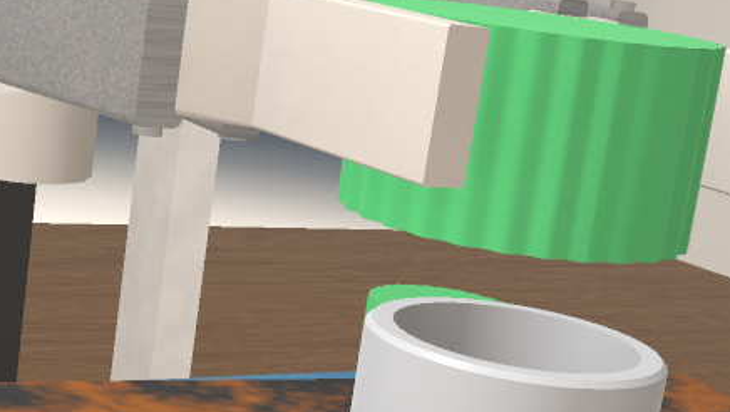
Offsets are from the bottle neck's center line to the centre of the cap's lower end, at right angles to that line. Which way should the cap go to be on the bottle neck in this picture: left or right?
right
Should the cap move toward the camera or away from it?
toward
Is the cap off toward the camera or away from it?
away
